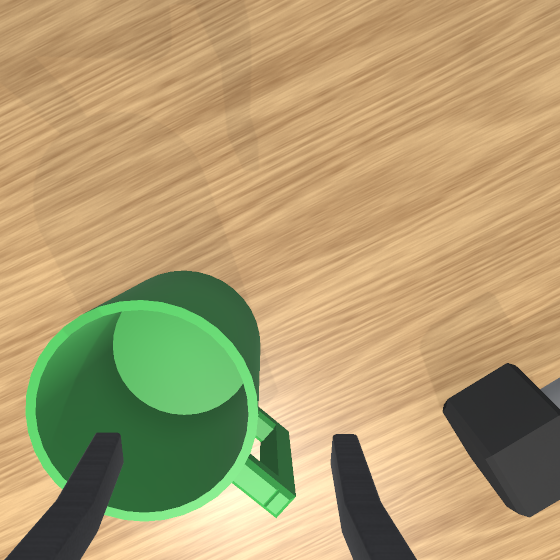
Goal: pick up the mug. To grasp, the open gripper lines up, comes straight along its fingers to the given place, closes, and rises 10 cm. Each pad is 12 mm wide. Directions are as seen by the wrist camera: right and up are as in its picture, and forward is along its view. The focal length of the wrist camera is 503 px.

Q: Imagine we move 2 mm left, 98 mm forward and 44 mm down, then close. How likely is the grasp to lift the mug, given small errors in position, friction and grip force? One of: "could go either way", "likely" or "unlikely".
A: unlikely
